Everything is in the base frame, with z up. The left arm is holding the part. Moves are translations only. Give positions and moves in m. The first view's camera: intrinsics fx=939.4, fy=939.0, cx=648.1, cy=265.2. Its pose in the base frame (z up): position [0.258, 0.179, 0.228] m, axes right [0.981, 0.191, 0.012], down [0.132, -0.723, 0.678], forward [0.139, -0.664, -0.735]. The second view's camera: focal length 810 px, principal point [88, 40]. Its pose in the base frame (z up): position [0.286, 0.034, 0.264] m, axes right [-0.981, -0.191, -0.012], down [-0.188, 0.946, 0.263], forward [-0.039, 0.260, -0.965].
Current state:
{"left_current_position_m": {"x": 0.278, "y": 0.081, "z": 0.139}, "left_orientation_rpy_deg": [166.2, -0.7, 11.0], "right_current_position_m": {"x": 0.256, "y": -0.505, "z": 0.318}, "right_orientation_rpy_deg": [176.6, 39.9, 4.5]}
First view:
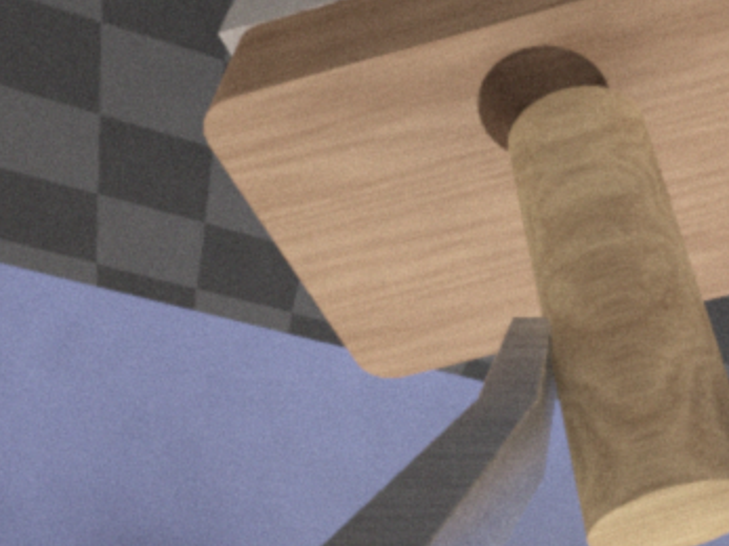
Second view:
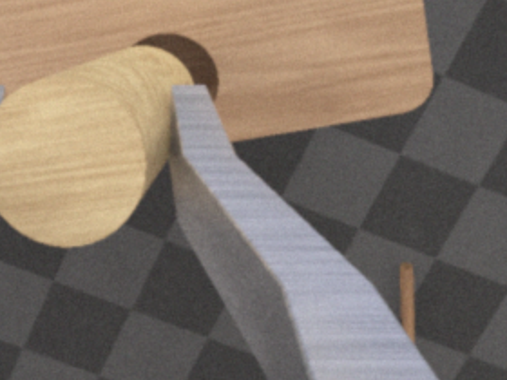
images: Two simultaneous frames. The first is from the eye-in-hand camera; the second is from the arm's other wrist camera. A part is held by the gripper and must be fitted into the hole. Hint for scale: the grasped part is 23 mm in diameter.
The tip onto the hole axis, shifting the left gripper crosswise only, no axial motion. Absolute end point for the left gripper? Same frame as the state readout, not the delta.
{"x": 0.273, "y": 0.080, "z": 0.140}
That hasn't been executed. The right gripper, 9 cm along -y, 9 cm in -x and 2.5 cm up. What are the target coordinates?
{"x": 0.166, "y": -0.595, "z": 0.343}
